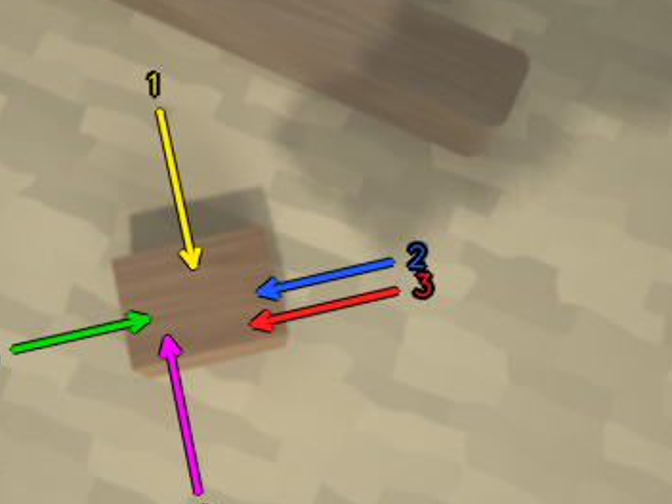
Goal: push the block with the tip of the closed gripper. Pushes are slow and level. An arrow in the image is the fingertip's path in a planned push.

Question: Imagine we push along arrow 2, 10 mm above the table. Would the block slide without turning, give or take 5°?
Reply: Yes.
